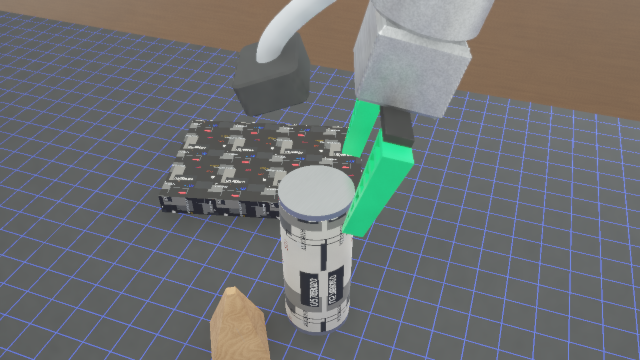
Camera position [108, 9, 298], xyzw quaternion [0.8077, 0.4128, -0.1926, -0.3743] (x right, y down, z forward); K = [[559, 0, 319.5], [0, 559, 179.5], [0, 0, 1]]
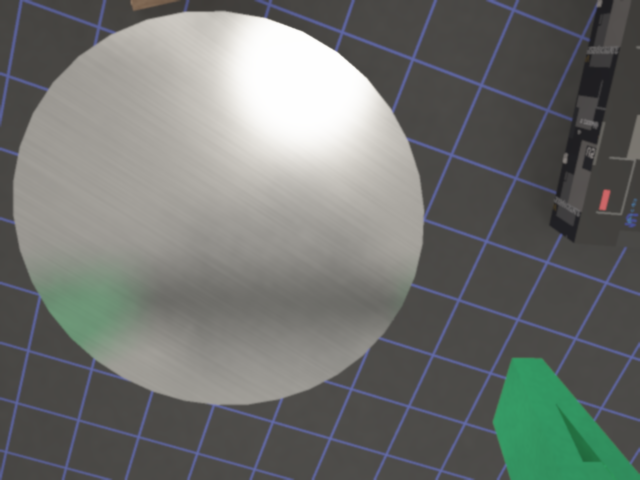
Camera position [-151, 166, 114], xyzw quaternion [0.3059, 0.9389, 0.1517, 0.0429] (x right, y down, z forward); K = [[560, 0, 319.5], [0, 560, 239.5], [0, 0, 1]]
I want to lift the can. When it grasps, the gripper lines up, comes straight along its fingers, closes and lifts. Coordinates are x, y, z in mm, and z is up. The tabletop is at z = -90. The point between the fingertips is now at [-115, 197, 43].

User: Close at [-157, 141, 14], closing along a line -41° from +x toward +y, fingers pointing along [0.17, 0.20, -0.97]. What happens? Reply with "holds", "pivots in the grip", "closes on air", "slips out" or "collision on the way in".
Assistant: closes on air
